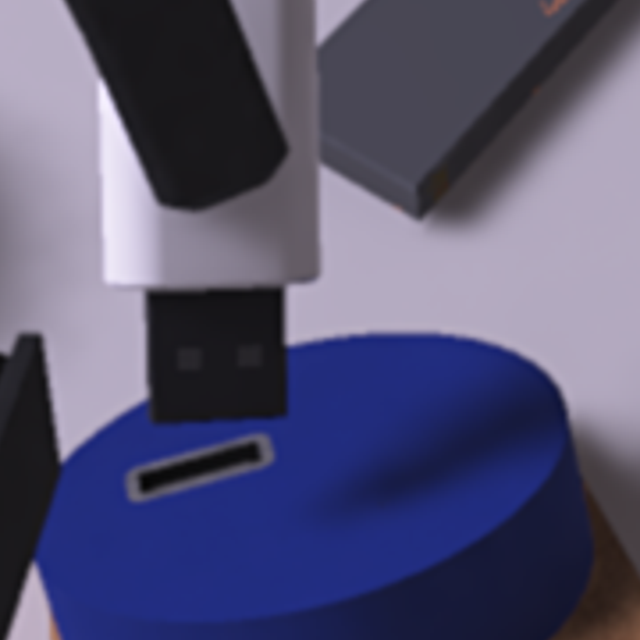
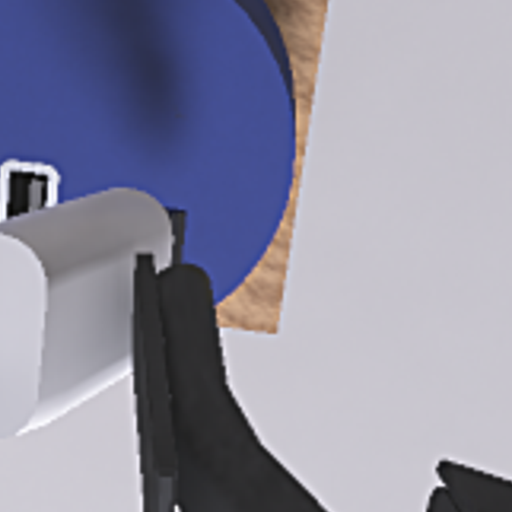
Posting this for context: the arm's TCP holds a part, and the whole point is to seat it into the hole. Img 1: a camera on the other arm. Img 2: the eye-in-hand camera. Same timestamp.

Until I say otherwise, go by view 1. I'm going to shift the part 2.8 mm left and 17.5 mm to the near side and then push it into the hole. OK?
No. That move goes the wrong way. Tilt the part's back end 14 deg left and 17 deg to the near side, pivoting on its tip. Turn it 3 deg clockwise, as seen from its back end. Move the part 2.8 mm left and 17.5 mm to the far side. Then push it straight in.

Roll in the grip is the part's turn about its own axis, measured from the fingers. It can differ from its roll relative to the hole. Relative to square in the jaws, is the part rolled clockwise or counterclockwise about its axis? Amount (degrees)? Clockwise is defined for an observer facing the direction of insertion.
clockwise, 5 deg
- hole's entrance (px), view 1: [199, 467]
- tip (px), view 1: [218, 418]
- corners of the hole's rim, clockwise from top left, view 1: [136, 473], [257, 439], [263, 461], [140, 496]
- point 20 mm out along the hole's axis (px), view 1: [148, 287]
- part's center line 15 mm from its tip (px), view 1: [213, 249]
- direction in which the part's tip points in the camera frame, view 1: [0.01, 1.00, 0.07]
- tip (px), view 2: [163, 260]
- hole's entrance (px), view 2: [25, 218]
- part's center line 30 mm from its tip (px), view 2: [53, 309]
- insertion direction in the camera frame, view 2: [0.15, -0.38, 0.91]
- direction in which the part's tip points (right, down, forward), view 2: [0.41, -0.11, 0.91]
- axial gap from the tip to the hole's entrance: 13.3 mm
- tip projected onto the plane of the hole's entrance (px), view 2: [172, 212]
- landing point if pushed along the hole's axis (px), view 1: [252, 544]

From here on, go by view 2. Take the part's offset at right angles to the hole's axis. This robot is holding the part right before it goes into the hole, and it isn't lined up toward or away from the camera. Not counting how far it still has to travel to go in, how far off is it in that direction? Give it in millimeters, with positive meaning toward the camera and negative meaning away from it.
+6.3 mm

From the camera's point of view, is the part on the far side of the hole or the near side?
The near side
